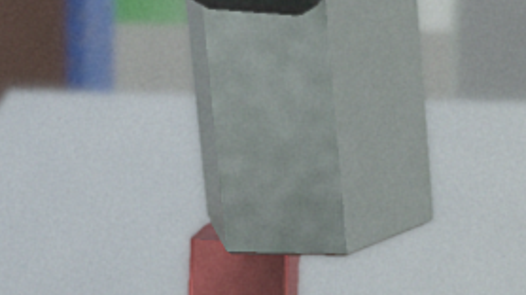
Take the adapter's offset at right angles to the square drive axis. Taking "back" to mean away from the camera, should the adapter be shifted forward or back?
back

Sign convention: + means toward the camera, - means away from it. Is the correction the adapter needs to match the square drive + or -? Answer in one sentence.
The correction is -.

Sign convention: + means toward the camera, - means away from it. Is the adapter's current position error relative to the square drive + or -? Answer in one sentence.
The error is +.

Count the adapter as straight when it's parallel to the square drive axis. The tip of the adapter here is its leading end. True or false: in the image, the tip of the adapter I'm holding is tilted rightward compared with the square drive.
True

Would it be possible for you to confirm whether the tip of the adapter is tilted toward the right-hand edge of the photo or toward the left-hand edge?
It is tilted toward the right-hand edge.

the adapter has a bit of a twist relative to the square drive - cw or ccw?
ccw

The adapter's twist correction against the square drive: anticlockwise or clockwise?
The twist correction is clockwise.

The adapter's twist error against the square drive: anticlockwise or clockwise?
The twist error is anticlockwise.

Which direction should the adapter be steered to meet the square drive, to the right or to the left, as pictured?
It should be steered to the left.

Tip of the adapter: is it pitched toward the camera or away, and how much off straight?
Away, 8°
